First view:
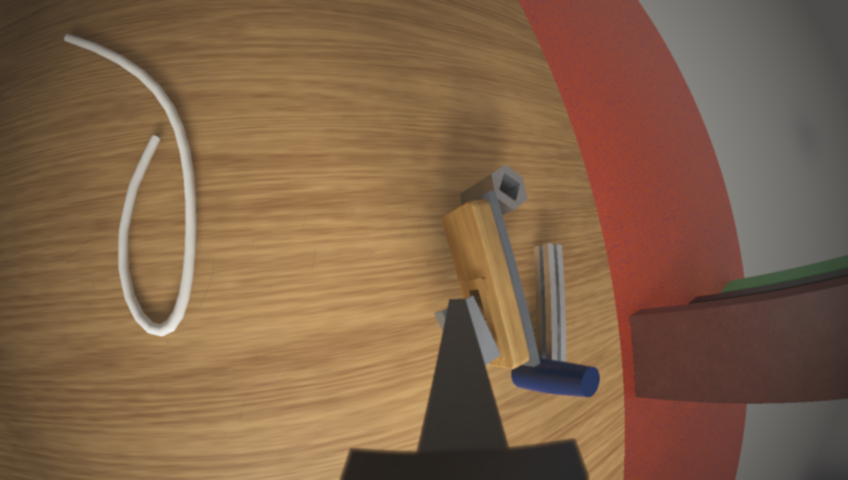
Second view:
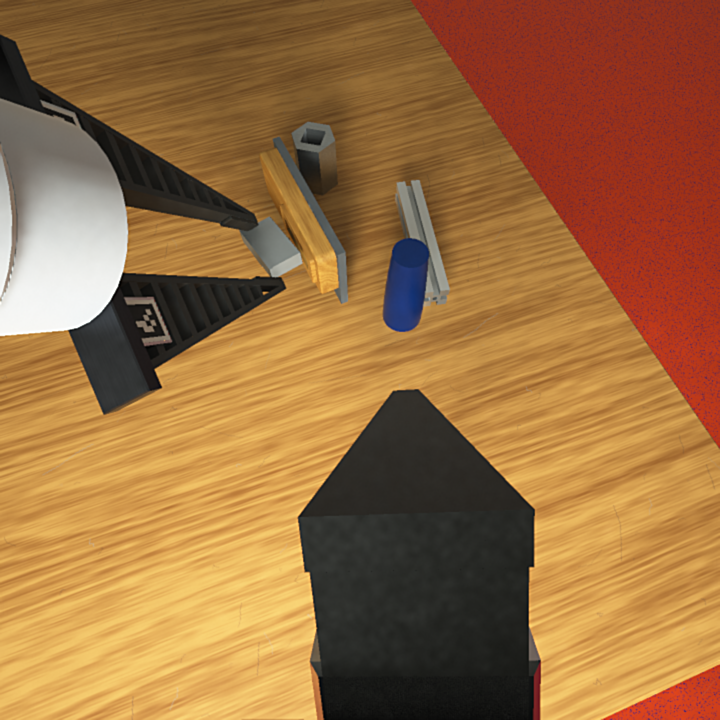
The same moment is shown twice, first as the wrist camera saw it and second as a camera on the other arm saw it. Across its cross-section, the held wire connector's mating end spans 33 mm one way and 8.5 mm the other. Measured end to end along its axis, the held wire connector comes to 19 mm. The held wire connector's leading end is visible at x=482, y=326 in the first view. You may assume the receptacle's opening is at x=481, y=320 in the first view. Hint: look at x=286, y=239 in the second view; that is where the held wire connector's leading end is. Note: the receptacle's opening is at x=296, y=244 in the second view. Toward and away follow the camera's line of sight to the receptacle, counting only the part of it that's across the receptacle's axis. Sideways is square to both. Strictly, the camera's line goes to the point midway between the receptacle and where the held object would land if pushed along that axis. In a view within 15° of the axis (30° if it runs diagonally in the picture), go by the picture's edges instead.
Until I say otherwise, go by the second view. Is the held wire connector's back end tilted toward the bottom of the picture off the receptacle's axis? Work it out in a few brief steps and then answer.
Leading end at x=286, y=239
10 mm back along its center line: x=270, y=247
If it were straight, that would be at x=269, y=245
The difference has a component of 2.4 px toward the bottom of the picture
At about 1.92 px/mm, that's 2.4 / 1.92 = 1.2 mm
Its back end leans asin(1.2 / 10) = 7° that way, so its leading end points toward the top of the picture
=> yes
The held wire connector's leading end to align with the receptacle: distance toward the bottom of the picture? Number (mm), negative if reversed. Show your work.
Leading end at x=286, y=239, receptacle at x=296, y=244
Gap along the axis ≈ 5.4 mm
Pushed straight in, it lands at x=295, y=236
Its miss has a component of 8.0 px toward the top of the picture
Scale that way ≈ 1.86 px/mm
Offset = 8.0 / 1.86 = 4.3 mm
=> 4.3
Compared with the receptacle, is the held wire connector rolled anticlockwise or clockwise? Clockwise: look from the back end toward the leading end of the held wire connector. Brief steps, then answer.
Across its leading end, its midline runs from x=271, y=222 to x=301, y=257
Matched to the receptacle, that would run from x=271, y=220 to x=302, y=259
So it's rolled about 5° anticlockwise
=> anticlockwise
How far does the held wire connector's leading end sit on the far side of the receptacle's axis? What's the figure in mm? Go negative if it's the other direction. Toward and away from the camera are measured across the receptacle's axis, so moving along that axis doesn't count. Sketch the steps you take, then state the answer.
The second view: leading end at x=286, y=239, receptacle at x=296, y=244
The first view: leading end at x=482, y=326, receptacle at x=481, y=320
Let g be the gap along the axis, d the offset away from the second view's camera, and s the offset downward in the second view
s ≈ -4.3 mm
In the second view it looks 4.3 mm out along the axis: 0.99 g + 0.15 d = 4.3
In the first view it looks 3.0 mm across the axis (down is positive): -0.78 d + 0.62 s = 3.0
Solving: g = 5.4 mm, d = -7.3 mm
=> -7.3
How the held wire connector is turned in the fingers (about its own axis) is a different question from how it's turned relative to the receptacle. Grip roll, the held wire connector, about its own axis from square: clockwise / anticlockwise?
anticlockwise
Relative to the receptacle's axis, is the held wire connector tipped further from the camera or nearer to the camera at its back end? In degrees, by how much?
nearer, 6 deg
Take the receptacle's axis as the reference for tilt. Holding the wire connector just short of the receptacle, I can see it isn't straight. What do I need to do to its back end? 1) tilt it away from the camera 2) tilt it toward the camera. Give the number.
1
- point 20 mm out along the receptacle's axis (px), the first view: x=449, y=332
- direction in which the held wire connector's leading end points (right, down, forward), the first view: [0.82, -0.34, 0.46]
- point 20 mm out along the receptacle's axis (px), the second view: x=263, y=256
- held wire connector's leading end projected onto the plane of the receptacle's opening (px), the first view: x=491, y=322
